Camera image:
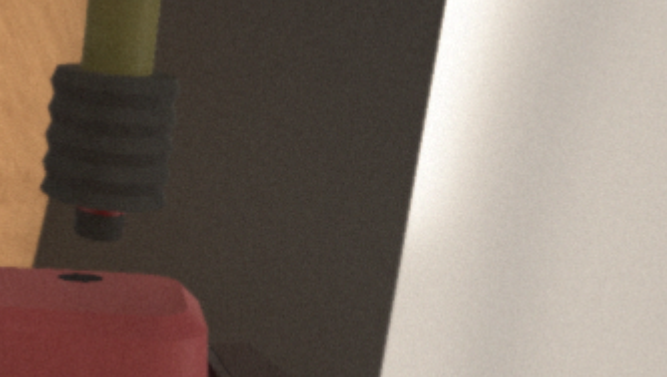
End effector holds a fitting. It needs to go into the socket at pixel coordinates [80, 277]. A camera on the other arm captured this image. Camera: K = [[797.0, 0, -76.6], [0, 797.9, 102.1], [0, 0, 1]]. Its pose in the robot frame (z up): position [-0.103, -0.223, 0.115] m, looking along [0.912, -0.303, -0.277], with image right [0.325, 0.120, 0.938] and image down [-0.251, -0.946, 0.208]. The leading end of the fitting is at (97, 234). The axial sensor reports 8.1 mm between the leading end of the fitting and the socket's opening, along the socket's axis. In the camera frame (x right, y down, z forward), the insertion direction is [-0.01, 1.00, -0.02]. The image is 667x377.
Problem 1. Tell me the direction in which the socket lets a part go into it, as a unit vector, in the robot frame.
[-0.27, -0.94, 0.21]
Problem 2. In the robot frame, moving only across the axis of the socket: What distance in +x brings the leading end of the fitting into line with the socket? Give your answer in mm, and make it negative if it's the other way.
14
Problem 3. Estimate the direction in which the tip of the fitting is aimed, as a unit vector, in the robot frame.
[-0.13, -0.99, 0.09]
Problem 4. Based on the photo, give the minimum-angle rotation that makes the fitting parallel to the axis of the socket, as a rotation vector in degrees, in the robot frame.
[-7, 0, -8]
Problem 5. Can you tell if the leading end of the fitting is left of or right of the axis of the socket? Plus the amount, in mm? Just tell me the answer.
Right, 2 mm
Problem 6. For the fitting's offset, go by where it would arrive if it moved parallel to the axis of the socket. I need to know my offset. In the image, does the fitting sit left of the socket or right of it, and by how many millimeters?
Right of it, 2 mm
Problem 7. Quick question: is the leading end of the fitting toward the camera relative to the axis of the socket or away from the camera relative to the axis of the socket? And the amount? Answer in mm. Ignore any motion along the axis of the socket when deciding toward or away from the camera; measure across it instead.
Toward, 15 mm
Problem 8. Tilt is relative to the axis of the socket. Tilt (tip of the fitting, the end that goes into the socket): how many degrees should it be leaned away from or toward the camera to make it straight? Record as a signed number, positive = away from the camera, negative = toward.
-9°
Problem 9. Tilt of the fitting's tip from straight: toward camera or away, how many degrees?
Away, 9°
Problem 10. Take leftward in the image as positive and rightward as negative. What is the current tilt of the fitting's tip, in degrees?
6°
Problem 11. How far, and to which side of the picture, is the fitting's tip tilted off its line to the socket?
6° to the left
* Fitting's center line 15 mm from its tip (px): (111, 106)
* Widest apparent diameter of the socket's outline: 46 px
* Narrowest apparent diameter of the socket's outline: 9 px
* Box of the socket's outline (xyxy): [57, 273, 103, 282]
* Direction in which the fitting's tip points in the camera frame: [-0.07, 0.99, 0.15]
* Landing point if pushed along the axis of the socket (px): (97, 304)
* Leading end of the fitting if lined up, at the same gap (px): (80, 217)
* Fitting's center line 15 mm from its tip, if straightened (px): (98, 104)
